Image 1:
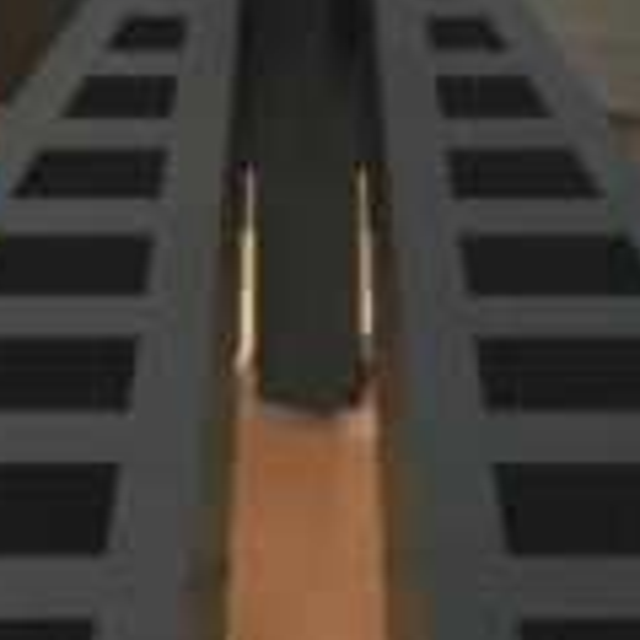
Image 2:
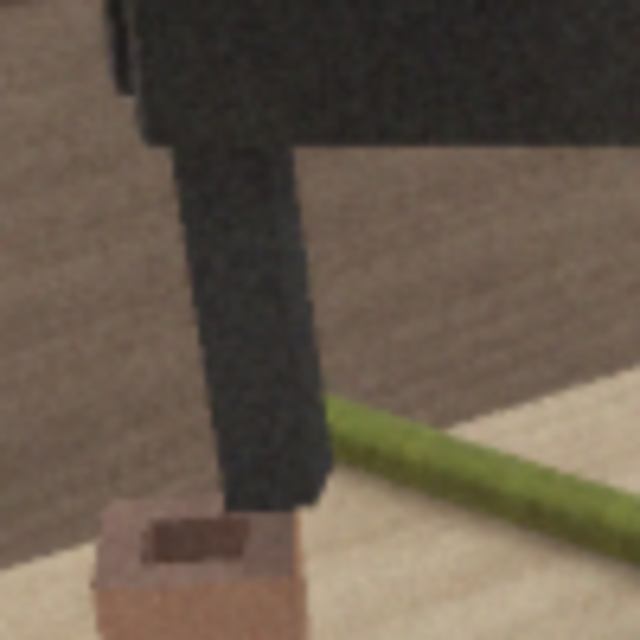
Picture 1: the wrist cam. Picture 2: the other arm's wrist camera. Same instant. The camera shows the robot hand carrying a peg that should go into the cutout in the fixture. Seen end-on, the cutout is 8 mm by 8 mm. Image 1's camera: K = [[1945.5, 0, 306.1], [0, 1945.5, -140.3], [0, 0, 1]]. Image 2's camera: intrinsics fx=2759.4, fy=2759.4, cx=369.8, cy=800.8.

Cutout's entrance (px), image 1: (326, 377)
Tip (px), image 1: (309, 388)
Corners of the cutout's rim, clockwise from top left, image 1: (295, 347), (377, 358), (359, 408), (274, 396)
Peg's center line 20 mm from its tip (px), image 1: (307, 187)
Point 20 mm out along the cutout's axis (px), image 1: (326, 188)
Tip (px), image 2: (280, 489)
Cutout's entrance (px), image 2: (196, 538)
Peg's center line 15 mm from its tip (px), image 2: (255, 314)
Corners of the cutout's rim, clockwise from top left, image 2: (150, 519), (247, 512), (243, 557), (143, 564)
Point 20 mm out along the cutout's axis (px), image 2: (166, 304)
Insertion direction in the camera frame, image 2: [0.08, 0.84, 0.53]
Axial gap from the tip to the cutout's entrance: 0.38 cm
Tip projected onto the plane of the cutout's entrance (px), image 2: (284, 531)
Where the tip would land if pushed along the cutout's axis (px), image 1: (309, 423)
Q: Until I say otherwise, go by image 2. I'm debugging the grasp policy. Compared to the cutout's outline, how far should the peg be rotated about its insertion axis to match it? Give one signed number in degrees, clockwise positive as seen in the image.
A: -11°
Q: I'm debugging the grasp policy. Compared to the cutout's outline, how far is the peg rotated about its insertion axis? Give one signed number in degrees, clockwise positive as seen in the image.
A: 11°
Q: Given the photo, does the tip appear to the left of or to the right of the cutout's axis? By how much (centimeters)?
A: 0.71 cm right
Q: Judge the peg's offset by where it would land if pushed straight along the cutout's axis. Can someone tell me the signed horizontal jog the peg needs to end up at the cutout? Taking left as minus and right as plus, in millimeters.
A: -7.1 mm
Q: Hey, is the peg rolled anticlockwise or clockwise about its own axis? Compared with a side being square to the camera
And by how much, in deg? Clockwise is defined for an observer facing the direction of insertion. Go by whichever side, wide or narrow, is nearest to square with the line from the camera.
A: Can't tell exactly from this view: probably between 43° clockwise and 10° clockwise. I'd look again from closer, or from another side.
